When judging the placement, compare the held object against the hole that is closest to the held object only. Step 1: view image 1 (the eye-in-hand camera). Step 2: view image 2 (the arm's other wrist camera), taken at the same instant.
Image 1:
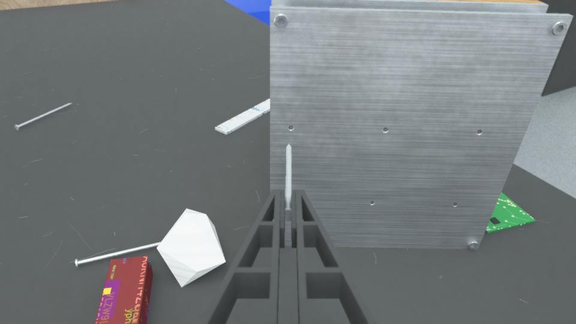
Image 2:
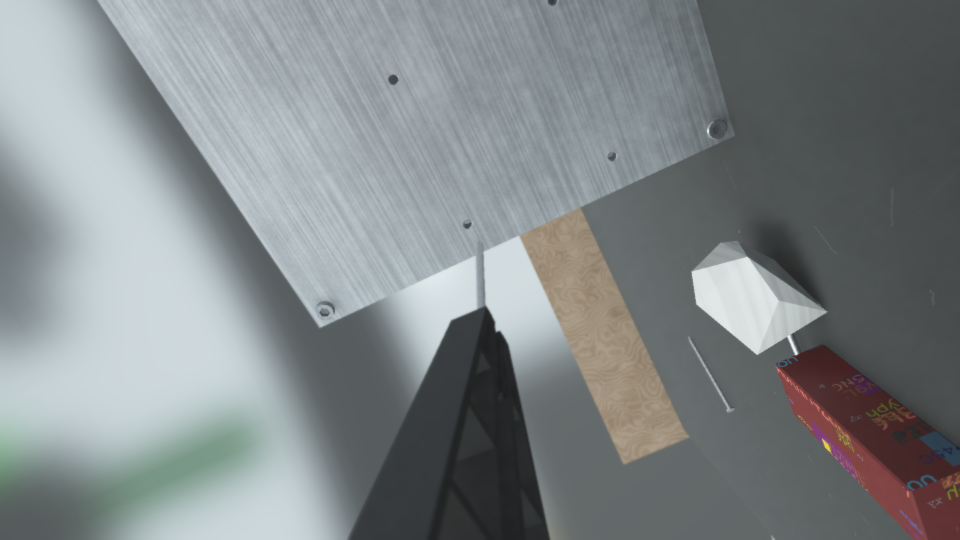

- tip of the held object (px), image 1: (288, 144)
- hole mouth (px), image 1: (291, 127)
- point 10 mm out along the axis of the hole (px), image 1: (291, 136)
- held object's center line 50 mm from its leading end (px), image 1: (288, 195)
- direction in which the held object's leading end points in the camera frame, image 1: [0.01, -0.48, 0.88]
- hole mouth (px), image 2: (467, 224)
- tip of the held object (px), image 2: (479, 239)
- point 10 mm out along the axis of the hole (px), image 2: (470, 235)
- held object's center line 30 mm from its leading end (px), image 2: (480, 285)
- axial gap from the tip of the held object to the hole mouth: 13.9 mm
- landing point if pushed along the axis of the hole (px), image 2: (475, 224)
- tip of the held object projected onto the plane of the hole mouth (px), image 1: (288, 131)
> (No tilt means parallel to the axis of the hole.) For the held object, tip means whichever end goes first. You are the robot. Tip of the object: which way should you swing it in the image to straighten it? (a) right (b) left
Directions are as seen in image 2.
b
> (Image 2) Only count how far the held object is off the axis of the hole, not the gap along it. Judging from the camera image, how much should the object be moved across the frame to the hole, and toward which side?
2.5 mm toward the left
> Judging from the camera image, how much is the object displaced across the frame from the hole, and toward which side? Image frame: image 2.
2.5 mm toward the right
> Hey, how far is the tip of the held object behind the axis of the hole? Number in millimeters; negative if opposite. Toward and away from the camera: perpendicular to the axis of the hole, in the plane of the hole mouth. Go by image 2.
0.6
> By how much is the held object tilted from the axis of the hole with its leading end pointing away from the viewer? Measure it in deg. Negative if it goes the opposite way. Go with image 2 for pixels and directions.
-2
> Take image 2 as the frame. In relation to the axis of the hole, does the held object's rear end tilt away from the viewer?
yes
